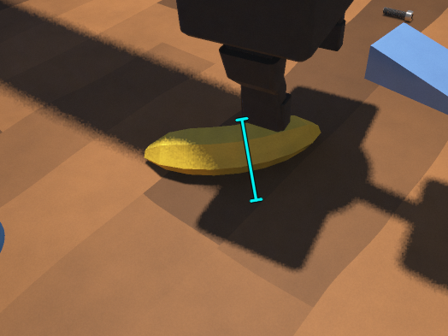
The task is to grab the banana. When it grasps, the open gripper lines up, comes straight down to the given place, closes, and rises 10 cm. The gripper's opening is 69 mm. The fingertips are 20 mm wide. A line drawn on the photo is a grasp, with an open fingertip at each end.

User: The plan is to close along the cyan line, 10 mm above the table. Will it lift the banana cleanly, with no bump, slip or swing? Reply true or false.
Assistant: true
